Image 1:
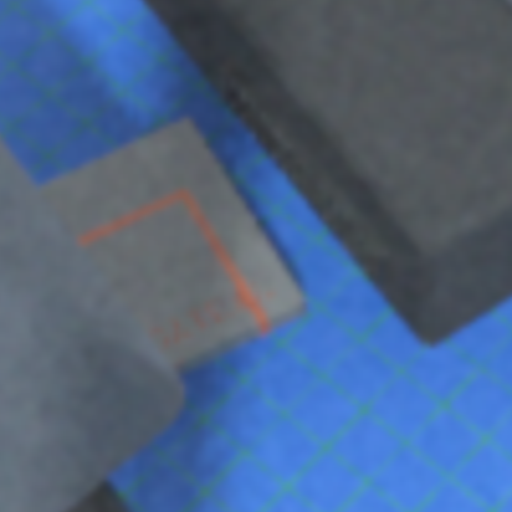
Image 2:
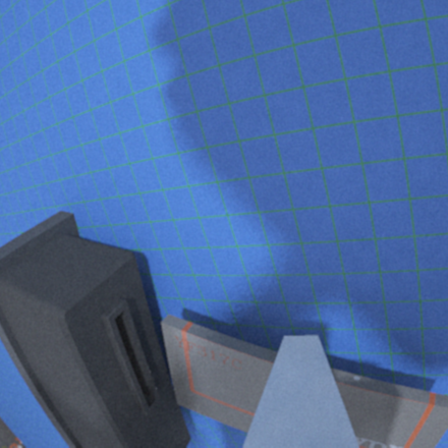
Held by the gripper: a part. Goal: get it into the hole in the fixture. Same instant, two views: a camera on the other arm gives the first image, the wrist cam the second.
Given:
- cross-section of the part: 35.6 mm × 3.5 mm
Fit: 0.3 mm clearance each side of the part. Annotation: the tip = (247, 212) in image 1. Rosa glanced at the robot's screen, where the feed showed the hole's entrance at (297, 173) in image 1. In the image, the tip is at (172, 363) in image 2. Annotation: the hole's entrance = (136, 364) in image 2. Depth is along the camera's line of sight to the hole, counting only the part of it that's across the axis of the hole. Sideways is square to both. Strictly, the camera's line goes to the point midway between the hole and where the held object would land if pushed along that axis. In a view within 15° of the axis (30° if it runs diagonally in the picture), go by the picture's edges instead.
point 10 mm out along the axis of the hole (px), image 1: (239, 208)
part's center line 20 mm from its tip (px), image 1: (122, 273)
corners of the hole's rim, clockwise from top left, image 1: (226, 79), (370, 256), (371, 270), (228, 95)
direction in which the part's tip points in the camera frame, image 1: [0.86, -0.45, 0.23]
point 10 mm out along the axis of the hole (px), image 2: (166, 375)
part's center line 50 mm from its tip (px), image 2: (349, 424)
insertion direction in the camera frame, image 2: [-0.94, -0.12, 0.31]
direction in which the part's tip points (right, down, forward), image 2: [-0.94, -0.21, 0.27]
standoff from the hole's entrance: 7.7 mm
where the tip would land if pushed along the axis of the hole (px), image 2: (150, 355)
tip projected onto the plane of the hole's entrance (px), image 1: (292, 186)
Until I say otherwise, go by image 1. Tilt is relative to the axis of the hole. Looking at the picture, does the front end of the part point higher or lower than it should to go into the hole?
lower
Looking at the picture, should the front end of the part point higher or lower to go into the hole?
higher
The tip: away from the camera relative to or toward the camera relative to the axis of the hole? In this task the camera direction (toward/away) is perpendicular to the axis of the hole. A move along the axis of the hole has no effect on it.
away
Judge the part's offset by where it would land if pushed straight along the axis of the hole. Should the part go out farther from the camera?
No
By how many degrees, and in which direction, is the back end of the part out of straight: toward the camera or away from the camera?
3°, away from the camera
